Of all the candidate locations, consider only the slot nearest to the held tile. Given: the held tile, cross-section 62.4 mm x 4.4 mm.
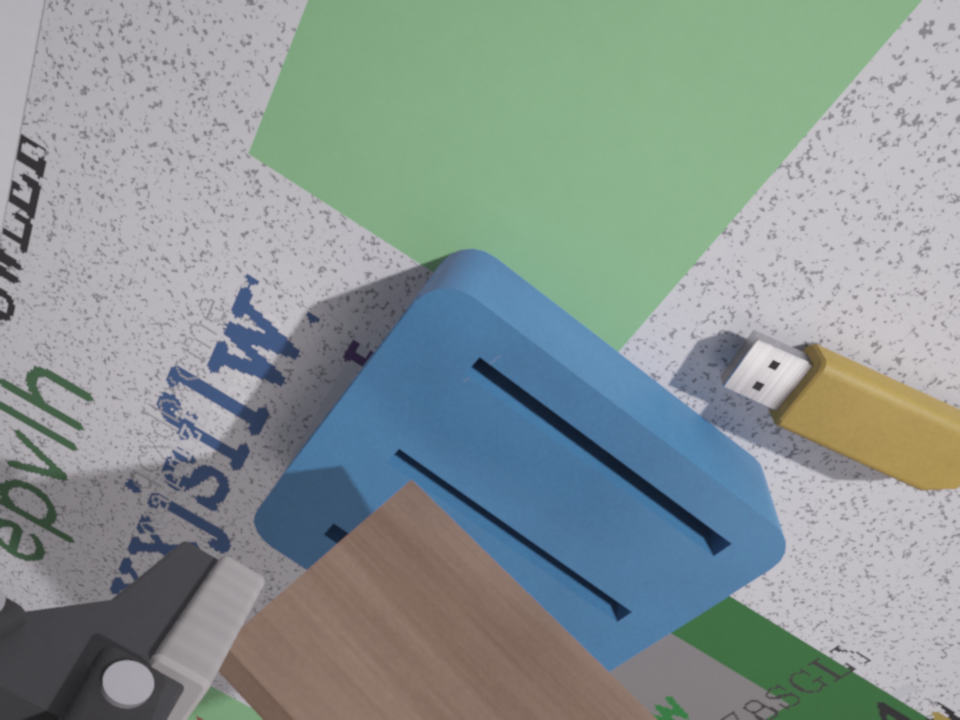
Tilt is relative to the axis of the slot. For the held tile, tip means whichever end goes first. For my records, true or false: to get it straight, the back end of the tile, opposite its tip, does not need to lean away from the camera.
False

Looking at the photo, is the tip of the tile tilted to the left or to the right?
To the right.

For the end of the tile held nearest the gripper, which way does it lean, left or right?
left

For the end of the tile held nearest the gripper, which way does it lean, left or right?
left

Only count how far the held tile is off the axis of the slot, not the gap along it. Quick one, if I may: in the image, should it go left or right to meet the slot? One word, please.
left

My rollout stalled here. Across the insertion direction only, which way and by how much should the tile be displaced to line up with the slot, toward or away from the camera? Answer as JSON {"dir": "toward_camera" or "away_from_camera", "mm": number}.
{"dir": "away_from_camera", "mm": 5.6}

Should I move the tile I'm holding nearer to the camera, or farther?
I should move it farther.
